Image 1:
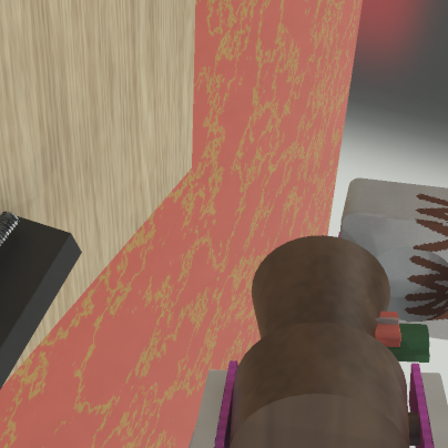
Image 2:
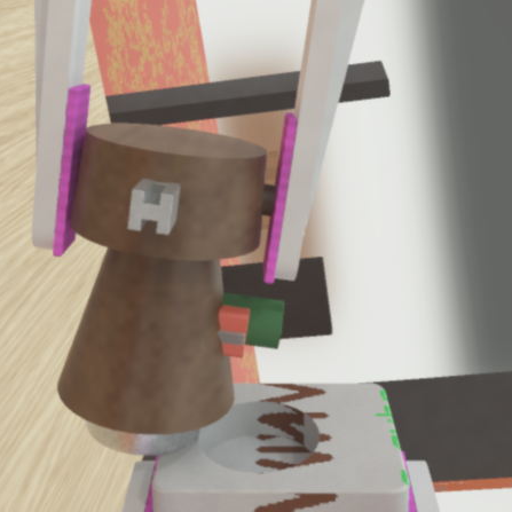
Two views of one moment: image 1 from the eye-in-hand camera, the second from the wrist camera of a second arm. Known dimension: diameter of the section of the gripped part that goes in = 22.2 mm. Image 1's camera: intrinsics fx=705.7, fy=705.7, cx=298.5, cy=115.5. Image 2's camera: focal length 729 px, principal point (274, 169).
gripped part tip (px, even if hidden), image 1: (320, 275)
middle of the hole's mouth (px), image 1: (410, 285)
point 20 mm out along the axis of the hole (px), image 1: (406, 343)
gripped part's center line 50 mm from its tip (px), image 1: (319, 437)
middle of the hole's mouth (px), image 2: (259, 434)
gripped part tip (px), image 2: (143, 424)
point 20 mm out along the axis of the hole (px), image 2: (258, 338)
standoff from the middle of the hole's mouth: 1.8 mm
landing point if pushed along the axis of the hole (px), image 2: (143, 432)
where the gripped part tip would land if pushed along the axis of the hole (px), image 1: (321, 271)

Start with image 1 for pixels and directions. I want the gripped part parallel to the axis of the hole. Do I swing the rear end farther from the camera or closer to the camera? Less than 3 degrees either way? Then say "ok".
farther

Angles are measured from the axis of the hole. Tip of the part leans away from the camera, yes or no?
Yes

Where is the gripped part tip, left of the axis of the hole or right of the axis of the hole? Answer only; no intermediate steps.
left

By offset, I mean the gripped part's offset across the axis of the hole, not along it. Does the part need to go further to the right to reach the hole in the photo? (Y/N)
Y

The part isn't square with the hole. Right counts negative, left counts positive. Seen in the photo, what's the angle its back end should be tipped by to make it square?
8.2°

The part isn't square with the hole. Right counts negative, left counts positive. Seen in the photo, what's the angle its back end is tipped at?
-8.2°
